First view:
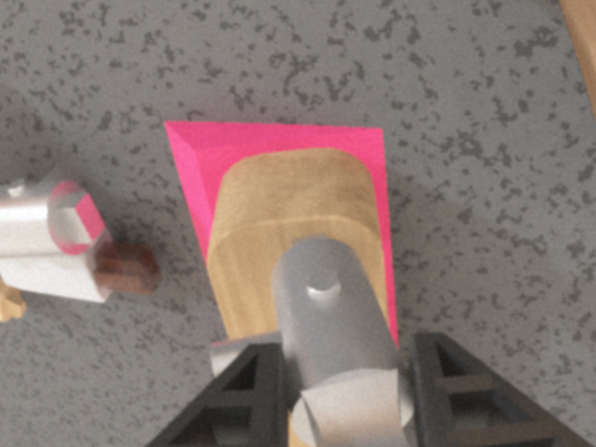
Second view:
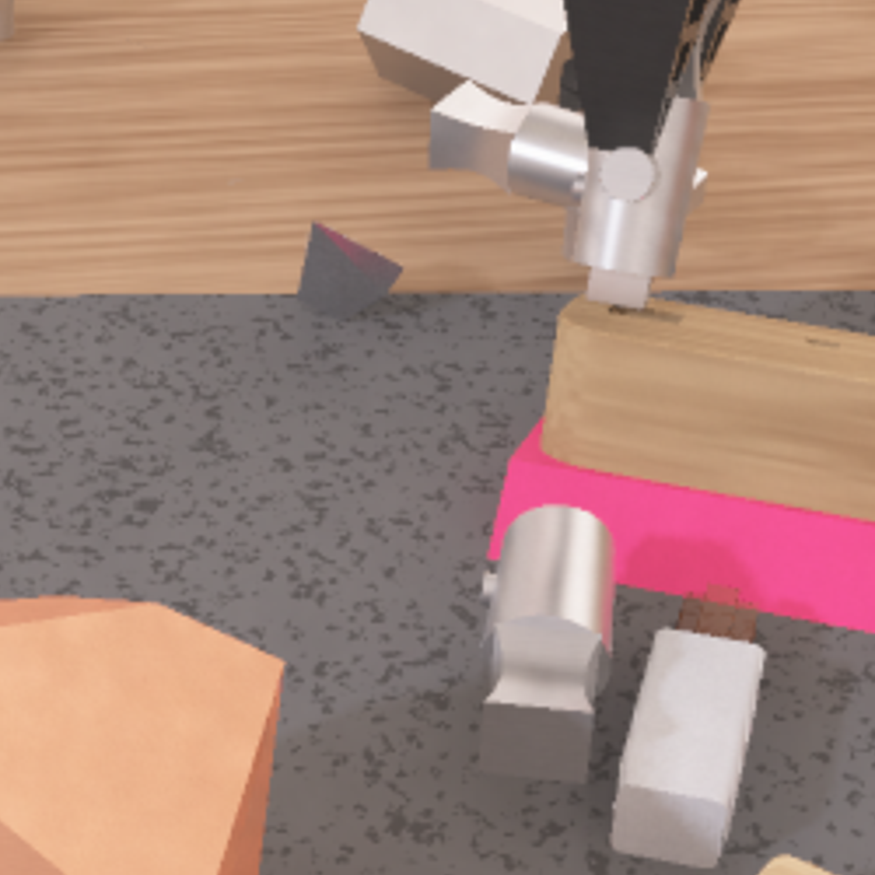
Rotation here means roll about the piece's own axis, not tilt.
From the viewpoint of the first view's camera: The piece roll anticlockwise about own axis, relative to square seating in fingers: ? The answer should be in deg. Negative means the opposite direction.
4
